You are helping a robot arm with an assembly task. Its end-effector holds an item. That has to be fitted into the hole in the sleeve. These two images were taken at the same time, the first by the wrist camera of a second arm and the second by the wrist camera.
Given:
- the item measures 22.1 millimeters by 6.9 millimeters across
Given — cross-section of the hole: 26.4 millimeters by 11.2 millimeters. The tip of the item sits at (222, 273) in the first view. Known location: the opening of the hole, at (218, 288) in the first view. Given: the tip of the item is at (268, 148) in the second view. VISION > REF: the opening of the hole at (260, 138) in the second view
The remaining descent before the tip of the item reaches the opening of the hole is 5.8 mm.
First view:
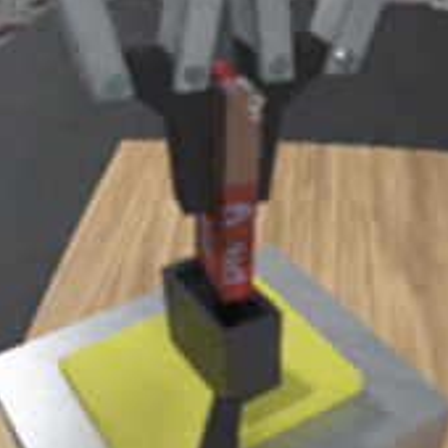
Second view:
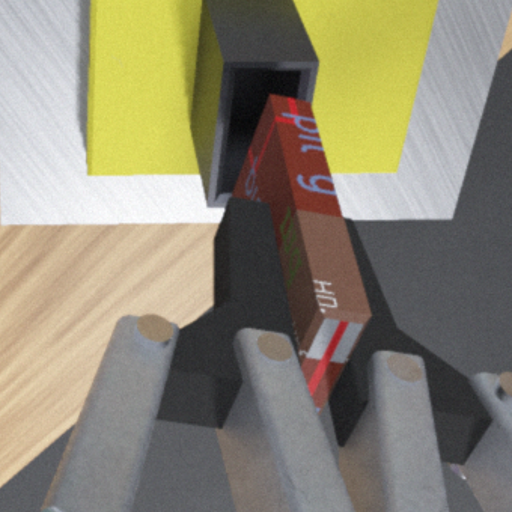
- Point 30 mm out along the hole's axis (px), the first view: (212, 181)
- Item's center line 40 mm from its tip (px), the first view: (224, 117)
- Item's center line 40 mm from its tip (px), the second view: (305, 321)
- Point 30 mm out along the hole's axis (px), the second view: (296, 254)
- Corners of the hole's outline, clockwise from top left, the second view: (236, 74), (303, 74), (282, 197), (221, 198)
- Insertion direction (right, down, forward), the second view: [-0.07, -0.57, 0.82]
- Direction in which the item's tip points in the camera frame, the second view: [-0.01, -0.57, 0.82]
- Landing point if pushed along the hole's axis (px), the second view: (262, 128)
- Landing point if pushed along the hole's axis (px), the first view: (223, 292)
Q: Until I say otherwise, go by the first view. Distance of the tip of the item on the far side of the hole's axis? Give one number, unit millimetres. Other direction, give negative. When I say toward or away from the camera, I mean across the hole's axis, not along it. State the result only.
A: -1.8
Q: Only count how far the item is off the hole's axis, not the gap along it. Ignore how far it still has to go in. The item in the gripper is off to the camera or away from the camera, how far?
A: To the camera, 1.8 mm.
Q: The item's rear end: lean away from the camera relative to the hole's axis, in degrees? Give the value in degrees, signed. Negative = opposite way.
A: 2
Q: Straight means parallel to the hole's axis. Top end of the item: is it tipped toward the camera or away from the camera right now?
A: away
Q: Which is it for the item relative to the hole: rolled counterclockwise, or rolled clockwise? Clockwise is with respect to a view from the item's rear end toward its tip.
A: Clockwise
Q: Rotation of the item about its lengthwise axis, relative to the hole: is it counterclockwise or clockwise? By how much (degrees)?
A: Clockwise, 11°
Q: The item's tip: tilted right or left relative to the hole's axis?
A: Left
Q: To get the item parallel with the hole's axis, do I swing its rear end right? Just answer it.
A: No
